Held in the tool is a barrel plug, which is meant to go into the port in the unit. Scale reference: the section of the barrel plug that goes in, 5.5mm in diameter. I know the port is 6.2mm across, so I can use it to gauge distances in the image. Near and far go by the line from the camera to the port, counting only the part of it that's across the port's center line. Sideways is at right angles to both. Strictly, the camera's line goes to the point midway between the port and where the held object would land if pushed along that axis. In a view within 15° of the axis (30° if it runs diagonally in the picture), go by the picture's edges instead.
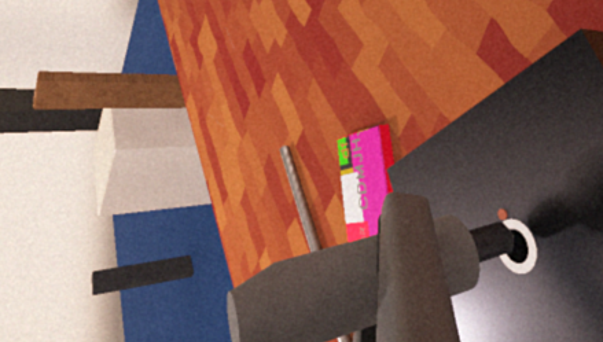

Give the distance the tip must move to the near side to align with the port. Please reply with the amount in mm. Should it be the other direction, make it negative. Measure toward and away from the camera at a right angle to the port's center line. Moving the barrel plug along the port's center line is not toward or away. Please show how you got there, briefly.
Tip at [506, 236], port at [515, 245]
Gap along the axis ≈ 3.4 mm
Pushed straight in, it lands at [518, 233]
Its miss has a component of 6.6 px to the near side
Scale that way ≈ 4.03 px/mm
Offset = 6.6 / 4.03 = 1.6 mm
Answer: -1.6
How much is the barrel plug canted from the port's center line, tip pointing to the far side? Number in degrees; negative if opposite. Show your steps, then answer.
If it were straight, the barrel plug would be seen about 43° from end-on
It's seen about 54° from end-on
Its back end leans 54 - 43 = 11° to the far side, so its tip points to the near side
Answer: -11
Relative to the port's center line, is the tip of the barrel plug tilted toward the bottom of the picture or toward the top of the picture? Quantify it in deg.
4° up
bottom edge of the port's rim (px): [520, 263]
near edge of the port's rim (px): [527, 243]
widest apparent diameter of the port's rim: 37 px
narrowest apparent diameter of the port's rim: 24 px
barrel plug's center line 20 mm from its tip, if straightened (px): [423, 254]
